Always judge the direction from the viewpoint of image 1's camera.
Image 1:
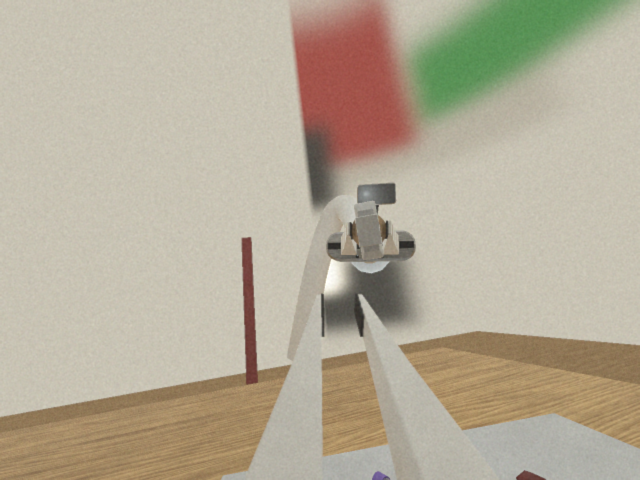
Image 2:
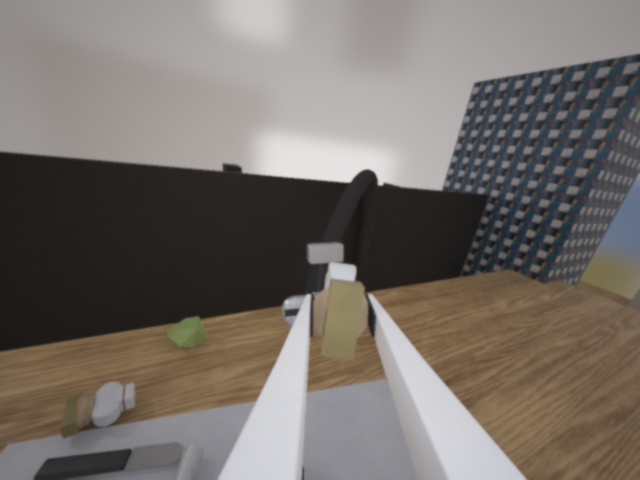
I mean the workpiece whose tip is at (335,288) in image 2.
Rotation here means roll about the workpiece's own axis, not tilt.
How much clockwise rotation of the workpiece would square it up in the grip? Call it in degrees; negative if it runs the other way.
+8
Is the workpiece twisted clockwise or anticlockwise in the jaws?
Anticlockwise
